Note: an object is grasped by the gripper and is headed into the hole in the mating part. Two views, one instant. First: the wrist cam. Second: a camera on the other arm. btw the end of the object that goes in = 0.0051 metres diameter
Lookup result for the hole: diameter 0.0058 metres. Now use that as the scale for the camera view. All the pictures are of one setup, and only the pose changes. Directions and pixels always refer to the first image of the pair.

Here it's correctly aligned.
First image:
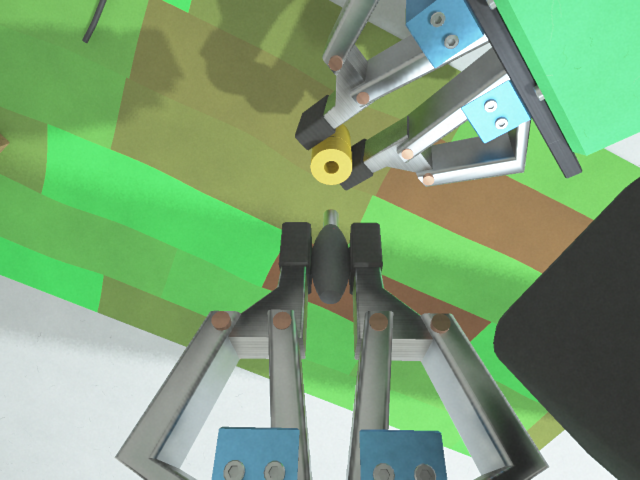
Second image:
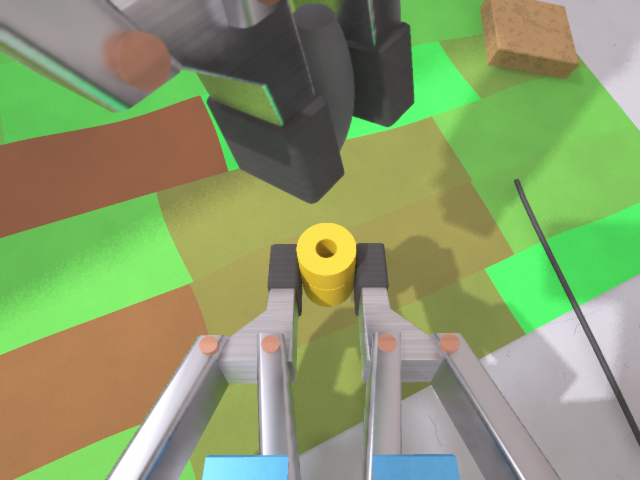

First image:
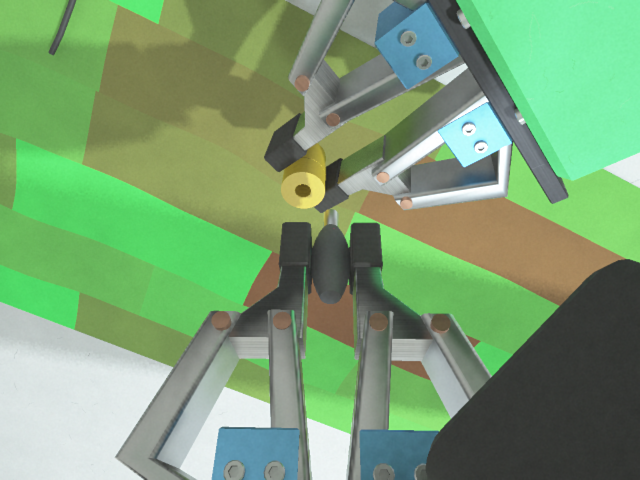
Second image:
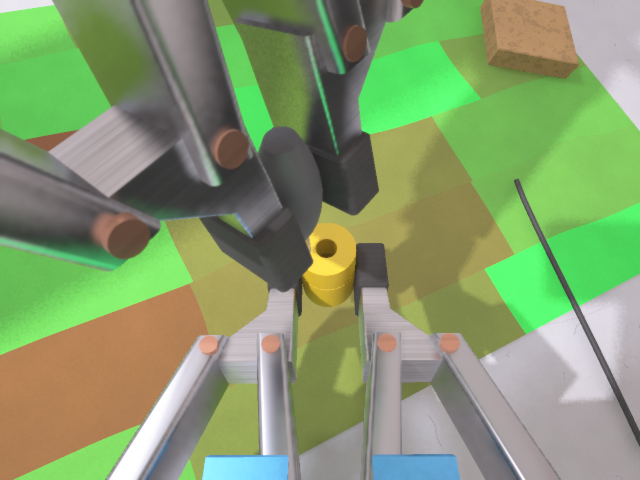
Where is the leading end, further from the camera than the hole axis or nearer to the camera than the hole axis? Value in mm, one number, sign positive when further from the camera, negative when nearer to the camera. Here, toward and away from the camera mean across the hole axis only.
-2

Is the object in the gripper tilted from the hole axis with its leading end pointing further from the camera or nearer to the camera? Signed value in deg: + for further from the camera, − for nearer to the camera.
0
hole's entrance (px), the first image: (302, 190)

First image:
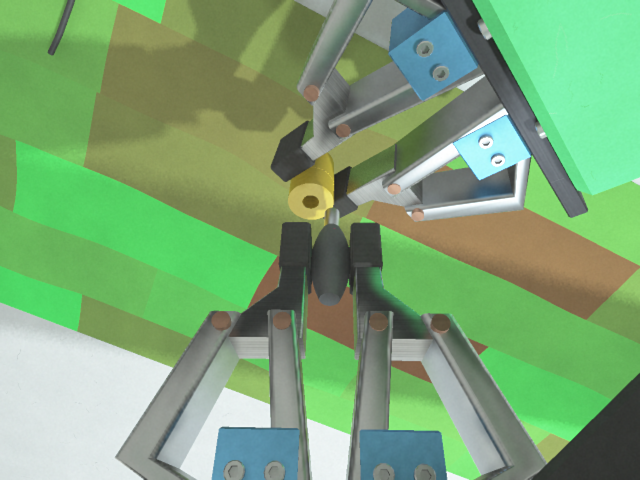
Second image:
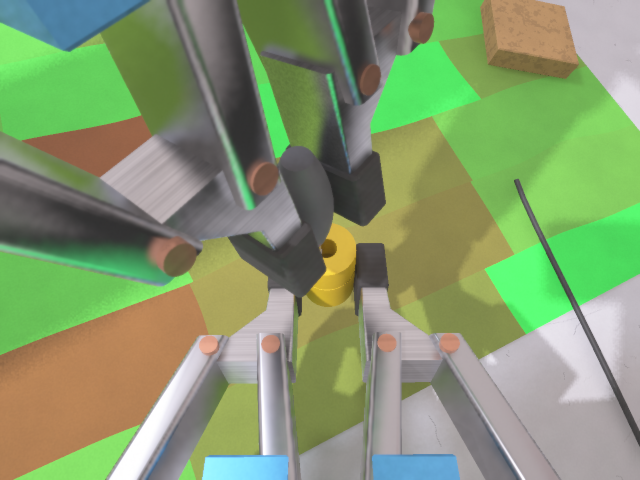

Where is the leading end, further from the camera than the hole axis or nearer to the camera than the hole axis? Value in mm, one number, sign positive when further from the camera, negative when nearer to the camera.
-2

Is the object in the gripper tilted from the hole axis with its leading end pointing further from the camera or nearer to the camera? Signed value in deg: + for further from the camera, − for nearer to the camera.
-1
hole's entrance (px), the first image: (310, 202)

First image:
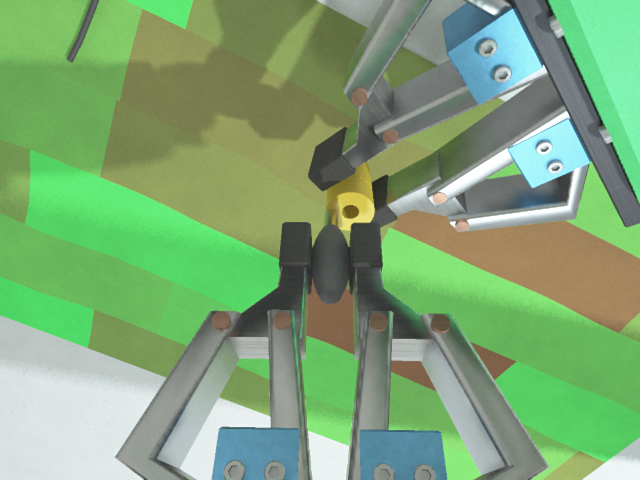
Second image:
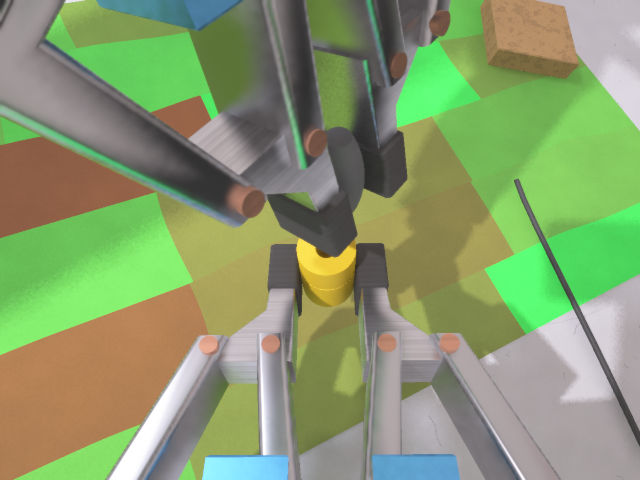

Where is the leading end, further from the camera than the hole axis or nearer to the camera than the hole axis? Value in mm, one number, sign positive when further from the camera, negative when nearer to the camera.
1

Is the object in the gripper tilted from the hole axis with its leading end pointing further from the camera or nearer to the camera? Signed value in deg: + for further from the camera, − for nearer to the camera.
0
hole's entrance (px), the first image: (350, 212)
